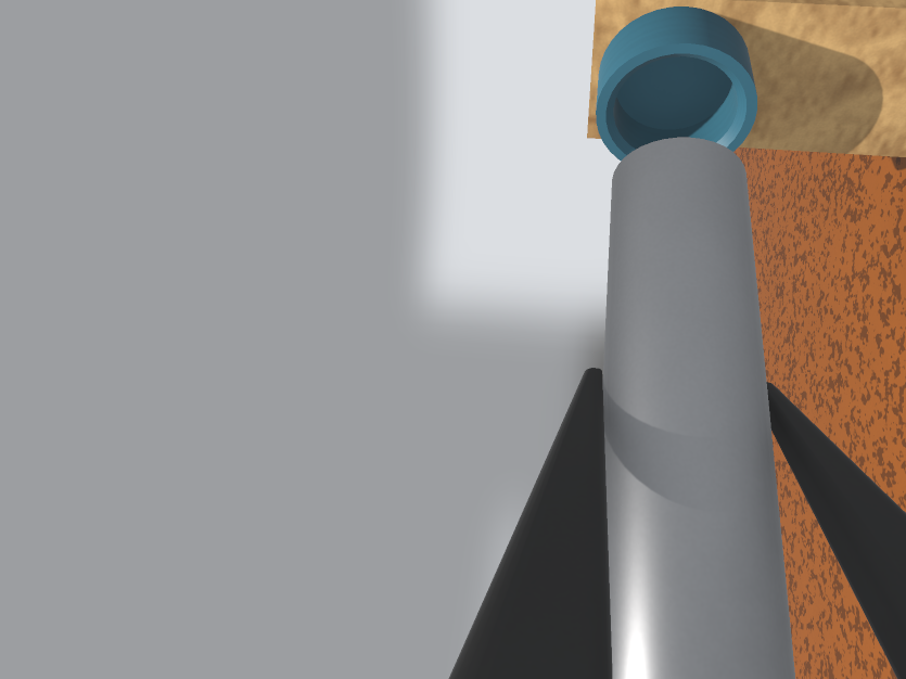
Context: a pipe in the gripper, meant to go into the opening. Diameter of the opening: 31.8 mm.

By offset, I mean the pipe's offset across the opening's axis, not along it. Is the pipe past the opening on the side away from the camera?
Yes
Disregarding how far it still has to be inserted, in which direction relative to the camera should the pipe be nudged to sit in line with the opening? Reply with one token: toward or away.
toward
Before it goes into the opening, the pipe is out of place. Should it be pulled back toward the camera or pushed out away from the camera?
Pulled back
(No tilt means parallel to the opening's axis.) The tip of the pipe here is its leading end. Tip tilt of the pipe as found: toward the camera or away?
As found, the tip is tilted 8° toward the camera.
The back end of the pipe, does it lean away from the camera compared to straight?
Yes
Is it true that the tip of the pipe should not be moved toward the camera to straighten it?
Yes
